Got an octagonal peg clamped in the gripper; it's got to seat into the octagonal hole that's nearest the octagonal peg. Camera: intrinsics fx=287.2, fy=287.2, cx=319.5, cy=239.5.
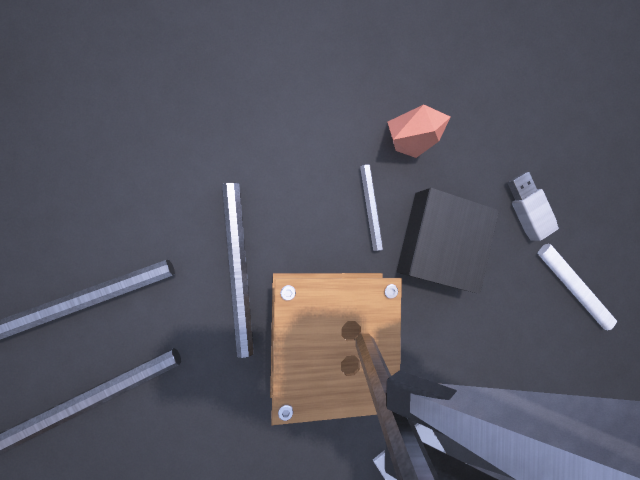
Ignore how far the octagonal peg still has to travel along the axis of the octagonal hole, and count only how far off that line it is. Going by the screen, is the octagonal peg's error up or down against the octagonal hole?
The error is down on the screen.
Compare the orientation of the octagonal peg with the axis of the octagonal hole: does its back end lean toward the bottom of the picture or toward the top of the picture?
down
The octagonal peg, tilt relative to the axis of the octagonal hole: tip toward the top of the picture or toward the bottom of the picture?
up
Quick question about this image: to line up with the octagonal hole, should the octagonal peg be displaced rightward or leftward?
It should be displaced leftward.
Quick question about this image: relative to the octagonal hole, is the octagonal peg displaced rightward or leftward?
It's displaced rightward.
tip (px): (364, 341)
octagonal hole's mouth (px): (351, 331)
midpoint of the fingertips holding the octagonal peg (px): (391, 419)
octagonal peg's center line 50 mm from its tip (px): (405, 447)
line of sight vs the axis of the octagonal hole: 24°
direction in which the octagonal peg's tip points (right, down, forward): [-0.04, -0.13, 0.99]
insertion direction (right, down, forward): [-0.20, 0.01, 0.98]
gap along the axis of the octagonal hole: 8 mm
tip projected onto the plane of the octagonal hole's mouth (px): (358, 335)
